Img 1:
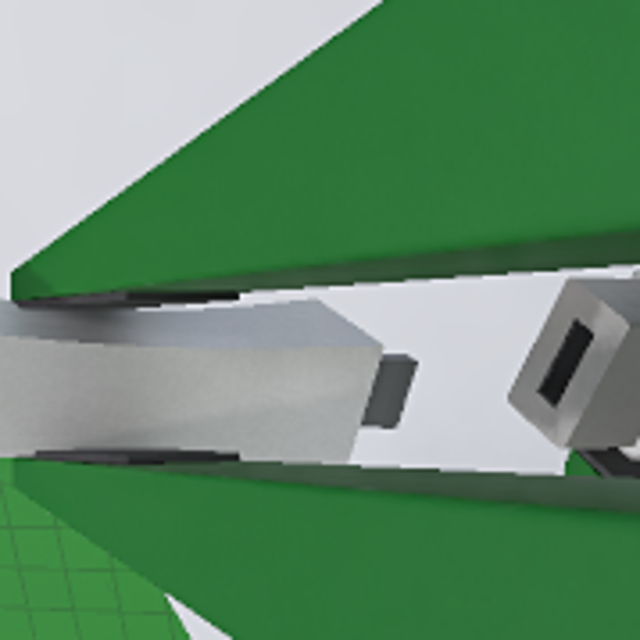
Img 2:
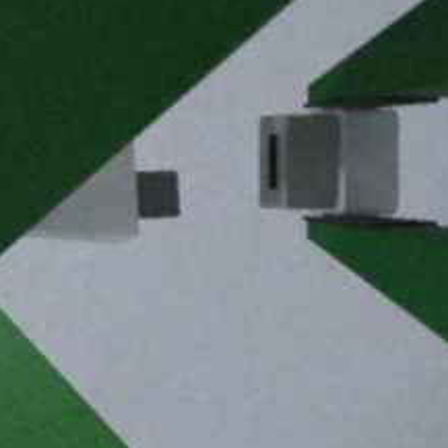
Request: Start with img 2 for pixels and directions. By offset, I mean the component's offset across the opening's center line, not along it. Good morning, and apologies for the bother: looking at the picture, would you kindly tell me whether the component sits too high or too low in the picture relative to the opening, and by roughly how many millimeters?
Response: Too low, by 6 mm
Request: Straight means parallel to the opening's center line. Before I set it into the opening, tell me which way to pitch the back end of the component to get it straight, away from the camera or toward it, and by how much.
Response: Toward the camera by 5°
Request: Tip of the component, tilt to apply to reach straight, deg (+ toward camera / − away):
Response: -5°
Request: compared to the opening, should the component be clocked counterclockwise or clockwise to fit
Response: clockwise
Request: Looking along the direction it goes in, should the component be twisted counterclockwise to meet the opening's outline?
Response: No.
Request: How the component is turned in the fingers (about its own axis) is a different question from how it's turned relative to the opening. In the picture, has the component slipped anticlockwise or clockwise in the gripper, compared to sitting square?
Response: clockwise
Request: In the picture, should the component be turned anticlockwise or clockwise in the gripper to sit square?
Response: anticlockwise
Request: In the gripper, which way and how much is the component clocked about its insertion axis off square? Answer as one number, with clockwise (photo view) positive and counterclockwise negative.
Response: 24°
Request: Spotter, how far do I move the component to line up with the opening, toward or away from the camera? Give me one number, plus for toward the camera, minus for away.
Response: +4 mm
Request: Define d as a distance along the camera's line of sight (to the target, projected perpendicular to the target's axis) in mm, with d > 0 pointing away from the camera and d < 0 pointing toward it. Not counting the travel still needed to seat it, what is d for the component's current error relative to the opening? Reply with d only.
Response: 4
